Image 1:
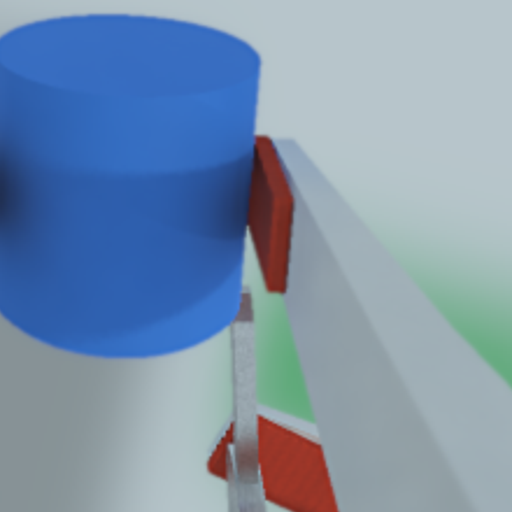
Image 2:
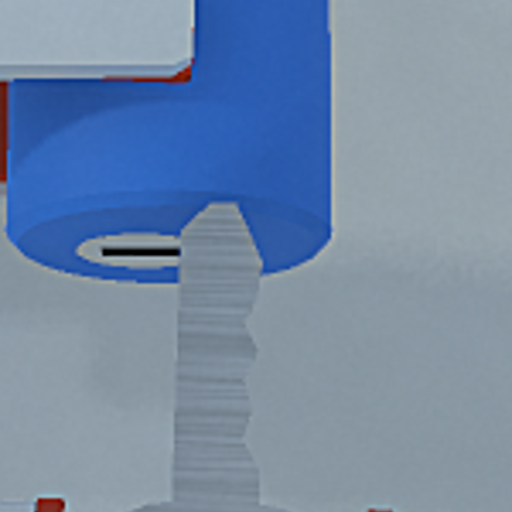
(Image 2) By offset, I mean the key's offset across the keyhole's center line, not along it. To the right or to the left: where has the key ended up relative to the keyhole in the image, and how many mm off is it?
To the right, 8 mm

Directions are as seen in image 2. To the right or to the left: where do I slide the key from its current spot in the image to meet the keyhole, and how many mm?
To the left, 8 mm

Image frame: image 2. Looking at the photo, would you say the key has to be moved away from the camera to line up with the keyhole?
Yes

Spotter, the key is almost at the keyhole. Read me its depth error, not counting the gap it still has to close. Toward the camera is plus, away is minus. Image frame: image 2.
+19 mm

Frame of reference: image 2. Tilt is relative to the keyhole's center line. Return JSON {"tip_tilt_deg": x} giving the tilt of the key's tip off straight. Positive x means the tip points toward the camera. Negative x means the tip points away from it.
{"tip_tilt_deg": -6}

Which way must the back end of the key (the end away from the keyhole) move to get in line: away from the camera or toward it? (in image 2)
Away from the camera
